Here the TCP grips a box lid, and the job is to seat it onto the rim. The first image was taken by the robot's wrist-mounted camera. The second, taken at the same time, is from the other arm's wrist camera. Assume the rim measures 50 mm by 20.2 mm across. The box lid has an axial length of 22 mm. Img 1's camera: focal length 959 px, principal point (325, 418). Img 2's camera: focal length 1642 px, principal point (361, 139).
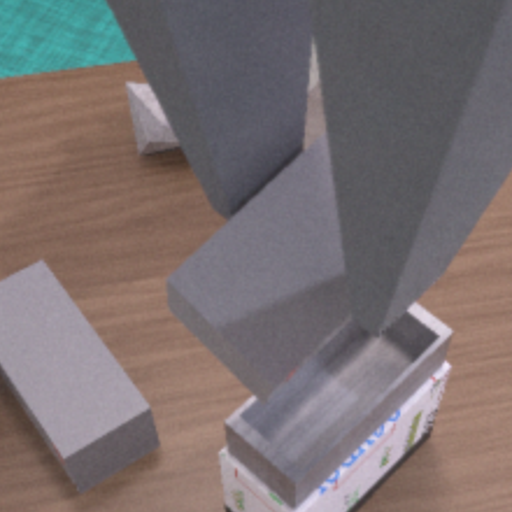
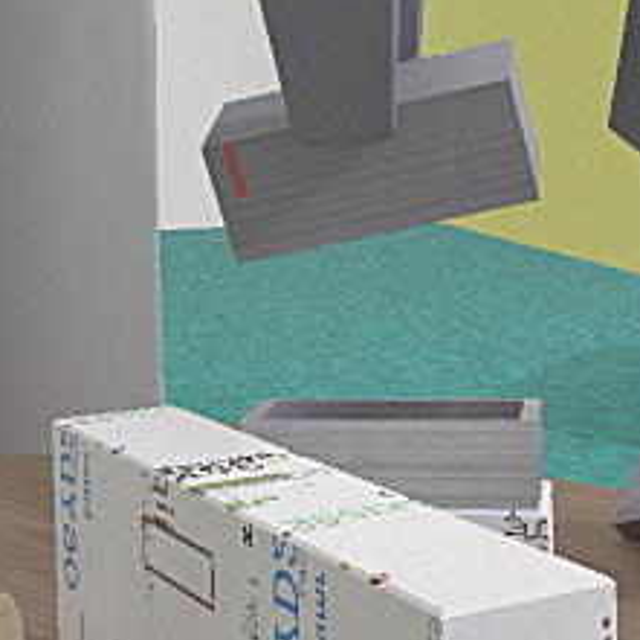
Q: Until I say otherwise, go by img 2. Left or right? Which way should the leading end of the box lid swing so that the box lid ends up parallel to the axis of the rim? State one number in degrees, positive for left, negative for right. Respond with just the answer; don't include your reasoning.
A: 13
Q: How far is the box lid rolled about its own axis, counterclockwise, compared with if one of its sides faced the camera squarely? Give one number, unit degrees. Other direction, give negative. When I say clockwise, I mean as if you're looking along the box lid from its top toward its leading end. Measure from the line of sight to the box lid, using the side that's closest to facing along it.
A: -10
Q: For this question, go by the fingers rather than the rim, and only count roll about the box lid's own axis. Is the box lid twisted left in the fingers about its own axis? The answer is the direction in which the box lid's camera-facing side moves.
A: yes
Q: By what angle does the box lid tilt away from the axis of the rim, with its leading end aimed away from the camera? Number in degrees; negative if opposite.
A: 17
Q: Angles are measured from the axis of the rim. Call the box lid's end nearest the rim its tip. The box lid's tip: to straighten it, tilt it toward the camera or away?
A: Toward, by 17°.
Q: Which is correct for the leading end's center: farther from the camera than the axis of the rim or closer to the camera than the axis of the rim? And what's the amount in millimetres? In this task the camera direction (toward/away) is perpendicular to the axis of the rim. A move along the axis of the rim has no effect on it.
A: 7.4 mm farther
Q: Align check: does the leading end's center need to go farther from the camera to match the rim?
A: no
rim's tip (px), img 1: (342, 375)
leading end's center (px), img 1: (321, 257)
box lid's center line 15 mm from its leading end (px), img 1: (333, 232)
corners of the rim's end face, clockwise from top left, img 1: (224, 421), (383, 277), (453, 331), (295, 484)
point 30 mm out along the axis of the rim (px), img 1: (351, 293)
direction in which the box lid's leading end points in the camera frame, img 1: [-0.14, 0.11, 0.98]
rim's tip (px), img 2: (394, 410)
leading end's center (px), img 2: (391, 206)
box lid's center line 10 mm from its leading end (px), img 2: (377, 154)
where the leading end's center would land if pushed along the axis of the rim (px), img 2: (396, 401)
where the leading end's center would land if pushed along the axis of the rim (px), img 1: (315, 355)
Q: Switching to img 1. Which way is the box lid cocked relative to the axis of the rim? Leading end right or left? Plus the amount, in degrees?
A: 7 degrees left
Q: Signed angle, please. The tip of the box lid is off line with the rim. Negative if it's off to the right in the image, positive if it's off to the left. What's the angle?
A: 7°
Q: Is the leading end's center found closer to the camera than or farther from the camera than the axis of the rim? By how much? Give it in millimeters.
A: 4.2 mm farther
